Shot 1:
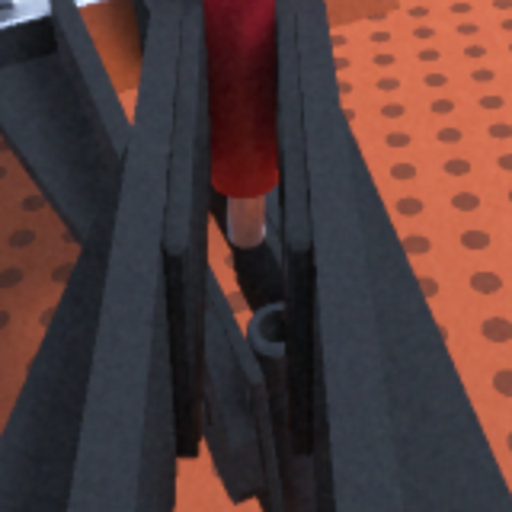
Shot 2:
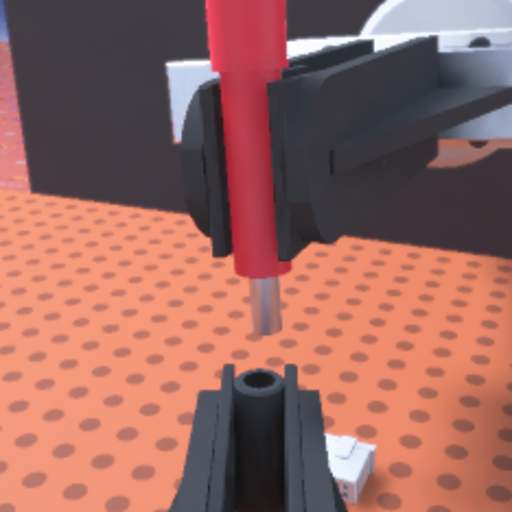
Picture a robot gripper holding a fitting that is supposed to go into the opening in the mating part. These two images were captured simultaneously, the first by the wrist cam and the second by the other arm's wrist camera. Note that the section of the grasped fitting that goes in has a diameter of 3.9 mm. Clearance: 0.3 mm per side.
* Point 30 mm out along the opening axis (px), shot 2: [258, 166]
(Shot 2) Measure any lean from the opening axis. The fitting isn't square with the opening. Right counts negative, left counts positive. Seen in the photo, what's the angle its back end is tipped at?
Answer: 3°
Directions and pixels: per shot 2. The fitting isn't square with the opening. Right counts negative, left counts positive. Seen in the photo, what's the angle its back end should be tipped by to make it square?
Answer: -3°
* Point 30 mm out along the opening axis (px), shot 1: [247, 84]
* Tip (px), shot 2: [267, 329]
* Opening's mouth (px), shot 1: [278, 326]
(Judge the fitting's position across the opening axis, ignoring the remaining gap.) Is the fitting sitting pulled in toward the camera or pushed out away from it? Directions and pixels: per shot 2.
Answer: Pulled in toward the camera, 3.8 mm.
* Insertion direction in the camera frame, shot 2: [0.00, 0.94, 0.34]
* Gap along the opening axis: 9.5 mm
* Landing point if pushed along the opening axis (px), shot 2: [267, 394]
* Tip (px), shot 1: [246, 234]
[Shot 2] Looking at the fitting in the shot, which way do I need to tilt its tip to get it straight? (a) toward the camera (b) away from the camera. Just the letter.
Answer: b
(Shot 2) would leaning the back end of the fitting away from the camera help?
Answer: no
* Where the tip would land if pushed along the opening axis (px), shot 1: [256, 304]
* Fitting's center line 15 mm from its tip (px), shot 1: [243, 119]
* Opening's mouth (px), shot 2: [259, 379]
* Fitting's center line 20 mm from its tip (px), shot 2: [257, 175]
